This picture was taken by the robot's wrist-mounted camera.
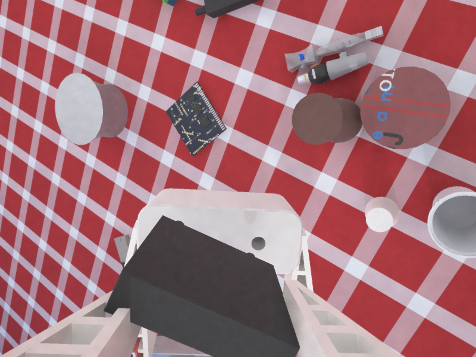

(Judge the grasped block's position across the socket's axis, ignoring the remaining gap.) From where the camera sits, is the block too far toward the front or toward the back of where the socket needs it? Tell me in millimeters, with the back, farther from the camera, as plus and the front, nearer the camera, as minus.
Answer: -2.5 mm
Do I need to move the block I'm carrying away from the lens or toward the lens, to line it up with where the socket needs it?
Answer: I need to move it away from the lens.
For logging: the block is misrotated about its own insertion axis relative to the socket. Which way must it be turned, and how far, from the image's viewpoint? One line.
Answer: counterclockwise 23 degrees
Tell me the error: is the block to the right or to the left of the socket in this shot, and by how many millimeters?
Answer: To the left, 3.7 millimeters
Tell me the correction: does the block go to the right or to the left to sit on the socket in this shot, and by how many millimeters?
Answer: To the right, 3.7 millimeters
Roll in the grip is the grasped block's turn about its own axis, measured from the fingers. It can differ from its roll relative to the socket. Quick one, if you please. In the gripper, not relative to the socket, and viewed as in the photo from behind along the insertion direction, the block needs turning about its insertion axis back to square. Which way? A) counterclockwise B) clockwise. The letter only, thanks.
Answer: A
